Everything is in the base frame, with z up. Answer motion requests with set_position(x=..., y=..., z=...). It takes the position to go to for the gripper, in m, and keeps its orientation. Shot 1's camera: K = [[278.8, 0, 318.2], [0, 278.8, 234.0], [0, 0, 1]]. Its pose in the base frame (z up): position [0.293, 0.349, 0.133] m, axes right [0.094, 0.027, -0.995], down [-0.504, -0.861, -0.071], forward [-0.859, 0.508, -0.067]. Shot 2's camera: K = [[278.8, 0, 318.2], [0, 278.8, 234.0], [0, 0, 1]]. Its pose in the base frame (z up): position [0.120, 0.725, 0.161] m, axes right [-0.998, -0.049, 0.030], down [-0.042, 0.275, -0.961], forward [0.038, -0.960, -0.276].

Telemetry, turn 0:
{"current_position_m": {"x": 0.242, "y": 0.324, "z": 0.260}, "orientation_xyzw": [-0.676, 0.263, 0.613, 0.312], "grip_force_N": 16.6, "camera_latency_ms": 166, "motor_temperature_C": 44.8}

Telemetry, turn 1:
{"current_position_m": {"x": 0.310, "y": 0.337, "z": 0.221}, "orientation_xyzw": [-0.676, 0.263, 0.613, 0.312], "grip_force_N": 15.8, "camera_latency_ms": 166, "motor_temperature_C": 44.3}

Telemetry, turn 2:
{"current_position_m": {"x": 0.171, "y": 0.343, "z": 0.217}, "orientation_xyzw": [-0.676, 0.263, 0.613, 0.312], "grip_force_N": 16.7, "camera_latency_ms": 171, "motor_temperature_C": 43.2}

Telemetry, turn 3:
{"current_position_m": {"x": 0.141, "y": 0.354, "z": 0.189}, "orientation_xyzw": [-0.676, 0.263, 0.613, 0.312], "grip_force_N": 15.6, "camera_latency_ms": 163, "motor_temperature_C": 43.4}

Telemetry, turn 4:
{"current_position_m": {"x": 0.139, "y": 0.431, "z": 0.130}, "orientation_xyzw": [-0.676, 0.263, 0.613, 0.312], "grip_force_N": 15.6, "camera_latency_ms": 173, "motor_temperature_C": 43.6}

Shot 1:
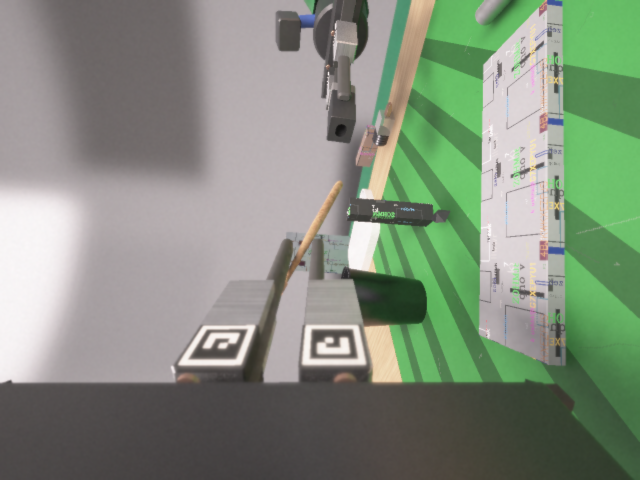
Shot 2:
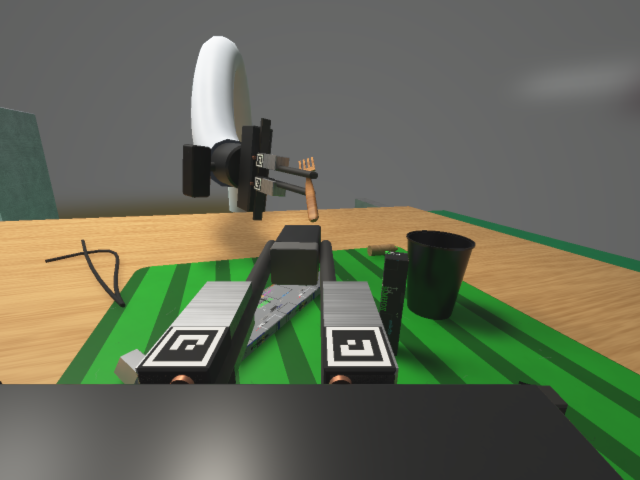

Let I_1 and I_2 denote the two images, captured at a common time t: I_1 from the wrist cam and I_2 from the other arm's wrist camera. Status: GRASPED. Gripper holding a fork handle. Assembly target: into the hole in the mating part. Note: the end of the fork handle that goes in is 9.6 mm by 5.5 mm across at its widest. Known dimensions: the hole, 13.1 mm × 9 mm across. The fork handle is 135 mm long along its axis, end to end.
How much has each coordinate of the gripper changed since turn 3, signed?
{"x": -0.002, "y": 0.077, "z": -0.059}

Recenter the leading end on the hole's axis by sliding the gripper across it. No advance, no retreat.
set_position(x=0.143, y=0.431, z=0.130)
